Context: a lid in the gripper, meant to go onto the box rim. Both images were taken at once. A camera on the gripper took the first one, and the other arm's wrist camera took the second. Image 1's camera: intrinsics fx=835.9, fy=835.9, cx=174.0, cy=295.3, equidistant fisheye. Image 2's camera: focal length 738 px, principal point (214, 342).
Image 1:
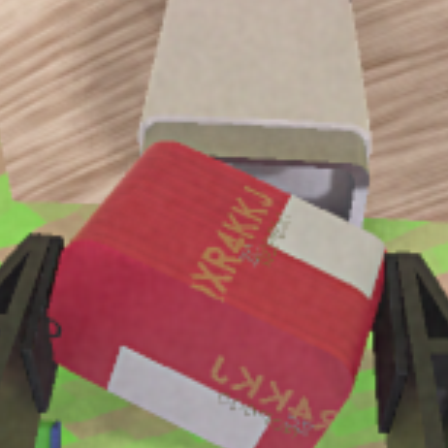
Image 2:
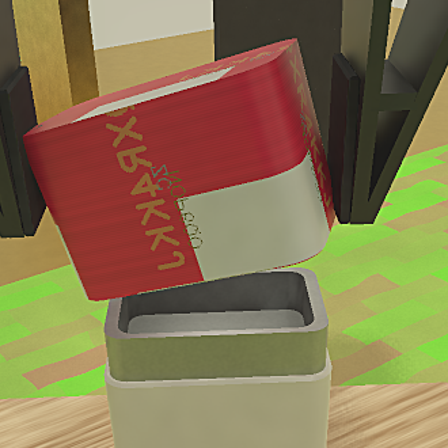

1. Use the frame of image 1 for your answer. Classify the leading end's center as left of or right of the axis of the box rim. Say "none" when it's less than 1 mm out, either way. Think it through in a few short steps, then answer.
Leading end at (248, 248), box rim at (251, 210)
Gap along the axis ≈ 9.9 mm
Pushed straight on, it lands at (250, 209)
Its miss has a component of 0.9 px left
Scale that way ≈ 5.71 px/mm
Offset = 0.9 / 5.71 = 0.2 mm
=> none
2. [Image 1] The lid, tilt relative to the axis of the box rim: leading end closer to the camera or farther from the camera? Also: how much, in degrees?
Farther, 8°
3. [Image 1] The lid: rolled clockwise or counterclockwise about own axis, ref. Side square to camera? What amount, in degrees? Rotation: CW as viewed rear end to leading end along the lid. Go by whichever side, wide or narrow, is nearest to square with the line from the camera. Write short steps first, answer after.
Across its leading end, its midline runs from (132, 193) to (366, 305)
Square to the camera, that would run from (133, 188) to (363, 310)
So it's rolled about 3° counterclockwise
=> Counterclockwise, 3°
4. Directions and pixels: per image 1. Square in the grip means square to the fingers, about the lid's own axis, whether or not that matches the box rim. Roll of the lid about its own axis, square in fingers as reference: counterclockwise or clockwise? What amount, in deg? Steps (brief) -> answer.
Across its leading end, its midline runs from (132, 193) to (366, 305)
Square in the fingers, that would run from (128, 223) to (377, 276)
So it's rolled about 17° clockwise
=> Clockwise, 17°
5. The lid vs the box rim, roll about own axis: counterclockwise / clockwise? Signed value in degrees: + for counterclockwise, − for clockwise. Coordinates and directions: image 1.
-16
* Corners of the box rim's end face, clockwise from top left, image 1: (136, 153), (372, 164), (355, 262), (143, 251)
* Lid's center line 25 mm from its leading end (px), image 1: (197, 344)
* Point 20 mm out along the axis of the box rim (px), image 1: (247, 294)
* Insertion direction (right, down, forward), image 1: [0.10, -0.74, 0.67]
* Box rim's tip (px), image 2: (215, 300)
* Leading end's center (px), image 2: (212, 252)
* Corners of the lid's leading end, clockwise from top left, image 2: (132, 245), (342, 200), (320, 261), (75, 306)
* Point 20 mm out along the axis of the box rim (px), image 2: (211, 199)
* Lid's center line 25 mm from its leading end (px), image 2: (166, 113)
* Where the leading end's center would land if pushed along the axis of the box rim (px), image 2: (214, 300)
